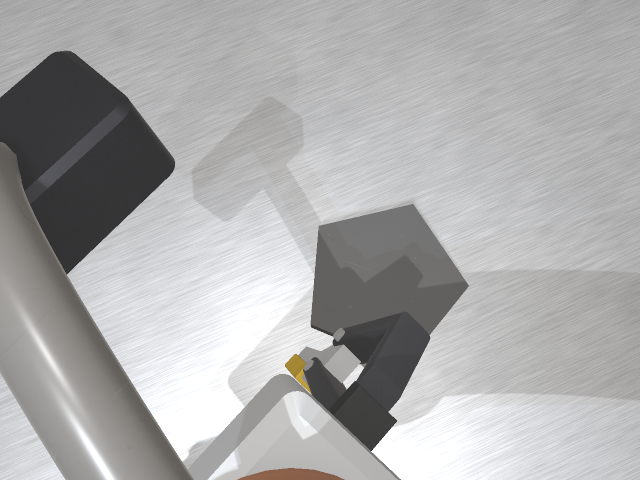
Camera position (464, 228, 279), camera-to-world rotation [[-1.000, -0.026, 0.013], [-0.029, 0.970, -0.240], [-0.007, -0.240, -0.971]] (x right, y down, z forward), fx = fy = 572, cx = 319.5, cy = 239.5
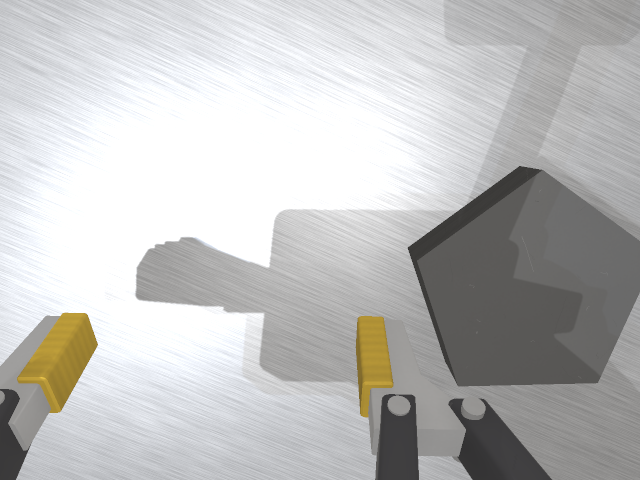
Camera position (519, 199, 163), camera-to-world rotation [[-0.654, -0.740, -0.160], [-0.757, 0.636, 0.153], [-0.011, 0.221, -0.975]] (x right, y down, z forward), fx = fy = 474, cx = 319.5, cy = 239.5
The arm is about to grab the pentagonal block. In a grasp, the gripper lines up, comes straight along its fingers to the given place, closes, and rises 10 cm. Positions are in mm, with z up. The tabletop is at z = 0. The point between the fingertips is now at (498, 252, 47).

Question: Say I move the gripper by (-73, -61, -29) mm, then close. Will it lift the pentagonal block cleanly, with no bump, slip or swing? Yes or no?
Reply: No

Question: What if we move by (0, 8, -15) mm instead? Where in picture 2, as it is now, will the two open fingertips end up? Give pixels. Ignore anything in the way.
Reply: (101, 323) and (333, 326)

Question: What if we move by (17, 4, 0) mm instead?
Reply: (34, 291) and (301, 294)

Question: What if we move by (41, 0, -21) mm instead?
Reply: (24, 199) and (260, 201)

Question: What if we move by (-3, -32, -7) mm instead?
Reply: (196, 254) and (453, 257)

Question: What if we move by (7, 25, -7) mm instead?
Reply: (27, 355) and (271, 358)

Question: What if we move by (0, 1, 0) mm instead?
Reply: (91, 330) and (354, 334)

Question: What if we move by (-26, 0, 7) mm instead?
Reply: (155, 410) and (423, 414)
